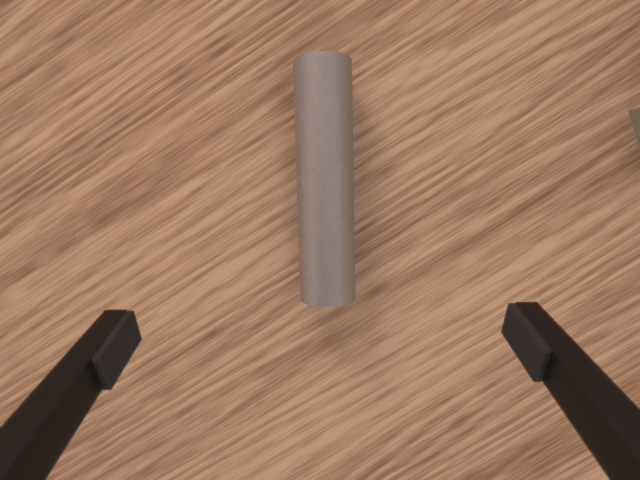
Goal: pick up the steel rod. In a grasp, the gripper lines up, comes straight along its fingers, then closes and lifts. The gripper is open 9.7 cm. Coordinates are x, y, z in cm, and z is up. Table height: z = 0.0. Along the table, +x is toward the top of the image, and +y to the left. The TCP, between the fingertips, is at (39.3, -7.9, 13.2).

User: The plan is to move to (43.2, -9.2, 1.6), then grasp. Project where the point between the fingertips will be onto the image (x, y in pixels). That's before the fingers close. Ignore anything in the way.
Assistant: (343, 184)

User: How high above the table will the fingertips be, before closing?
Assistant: 1.6 cm

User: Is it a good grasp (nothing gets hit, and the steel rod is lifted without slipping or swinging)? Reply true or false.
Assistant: true

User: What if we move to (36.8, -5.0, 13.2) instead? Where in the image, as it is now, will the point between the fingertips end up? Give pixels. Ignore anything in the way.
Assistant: (216, 410)

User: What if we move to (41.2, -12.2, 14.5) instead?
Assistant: (513, 257)

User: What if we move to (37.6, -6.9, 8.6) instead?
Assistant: (296, 325)

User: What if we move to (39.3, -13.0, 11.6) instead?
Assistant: (487, 303)
